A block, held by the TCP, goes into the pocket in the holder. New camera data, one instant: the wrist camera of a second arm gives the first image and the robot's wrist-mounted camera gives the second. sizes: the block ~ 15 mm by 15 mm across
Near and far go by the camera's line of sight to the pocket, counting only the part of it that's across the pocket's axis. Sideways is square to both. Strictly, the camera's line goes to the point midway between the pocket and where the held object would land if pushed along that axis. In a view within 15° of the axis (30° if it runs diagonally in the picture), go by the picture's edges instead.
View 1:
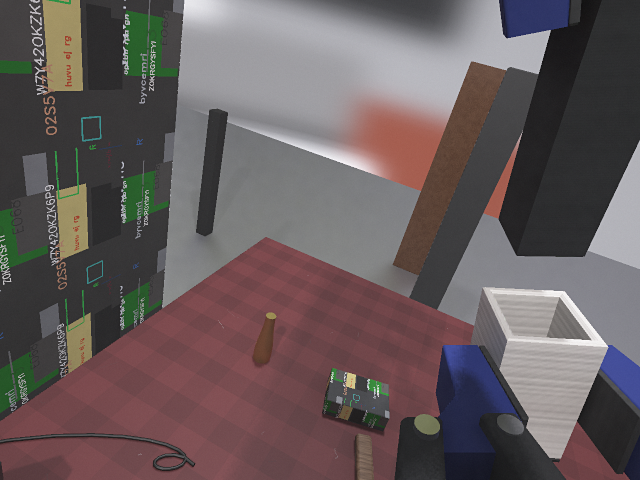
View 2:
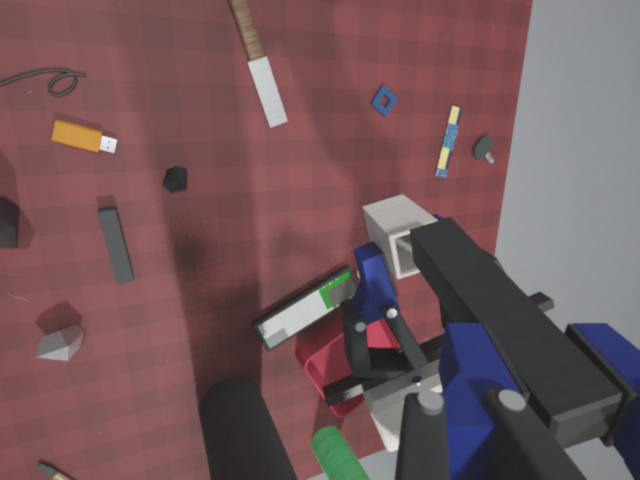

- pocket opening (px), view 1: (539, 312)
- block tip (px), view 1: (537, 239)
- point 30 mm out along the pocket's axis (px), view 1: (575, 193)
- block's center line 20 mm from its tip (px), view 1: (564, 165)
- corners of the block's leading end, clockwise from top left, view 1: (502, 224), (554, 224), (577, 257), (518, 256)
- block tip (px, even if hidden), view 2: (430, 238)
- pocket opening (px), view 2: (417, 250)
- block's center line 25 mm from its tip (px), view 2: (465, 282)
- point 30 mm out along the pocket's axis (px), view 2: (454, 287)
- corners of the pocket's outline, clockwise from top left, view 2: (394, 239), (433, 226), (438, 261), (401, 273)
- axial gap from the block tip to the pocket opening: 13.8 mm
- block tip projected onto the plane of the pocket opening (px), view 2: (414, 225)
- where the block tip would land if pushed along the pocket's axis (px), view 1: (524, 286)
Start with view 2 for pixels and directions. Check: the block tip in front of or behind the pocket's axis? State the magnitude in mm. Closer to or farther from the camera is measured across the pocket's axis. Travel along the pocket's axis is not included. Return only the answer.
9.3 mm in front
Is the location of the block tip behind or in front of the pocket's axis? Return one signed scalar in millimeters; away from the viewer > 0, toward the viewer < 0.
-9.3
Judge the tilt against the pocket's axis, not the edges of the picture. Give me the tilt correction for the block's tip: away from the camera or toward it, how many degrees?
Away from the camera, 8°
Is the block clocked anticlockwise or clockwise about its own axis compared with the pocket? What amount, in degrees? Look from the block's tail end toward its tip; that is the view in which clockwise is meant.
1° anticlockwise
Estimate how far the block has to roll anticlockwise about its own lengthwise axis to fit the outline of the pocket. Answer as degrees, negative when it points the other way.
-1
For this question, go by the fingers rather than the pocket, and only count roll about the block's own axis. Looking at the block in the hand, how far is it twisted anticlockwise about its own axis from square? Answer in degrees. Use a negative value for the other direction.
13
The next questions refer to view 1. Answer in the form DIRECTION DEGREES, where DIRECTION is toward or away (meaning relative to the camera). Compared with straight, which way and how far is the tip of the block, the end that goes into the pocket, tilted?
away 10
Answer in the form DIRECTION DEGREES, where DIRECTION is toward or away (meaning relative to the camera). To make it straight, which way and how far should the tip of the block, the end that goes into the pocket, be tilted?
toward 10
